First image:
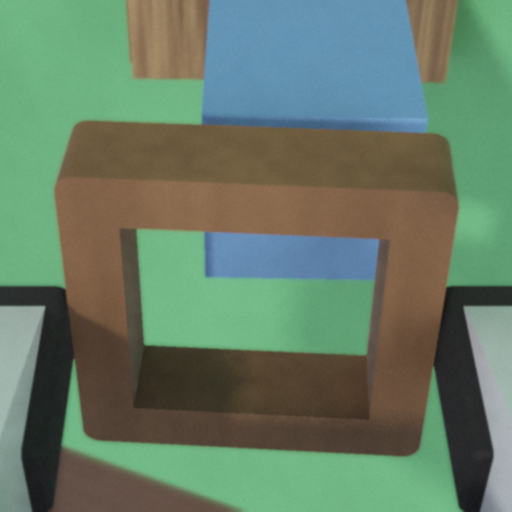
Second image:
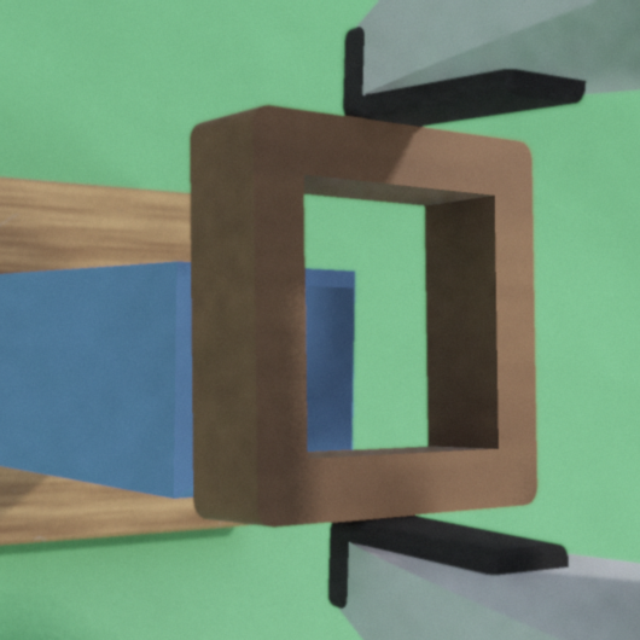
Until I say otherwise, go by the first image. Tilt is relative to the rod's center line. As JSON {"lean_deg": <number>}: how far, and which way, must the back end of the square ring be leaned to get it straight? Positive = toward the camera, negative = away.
{"lean_deg": -2}
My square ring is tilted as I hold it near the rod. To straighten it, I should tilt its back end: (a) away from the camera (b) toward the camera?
a
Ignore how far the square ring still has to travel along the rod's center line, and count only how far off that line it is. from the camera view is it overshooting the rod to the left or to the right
to the left
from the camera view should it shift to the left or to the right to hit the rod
to the right
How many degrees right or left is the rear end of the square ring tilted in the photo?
2° left.
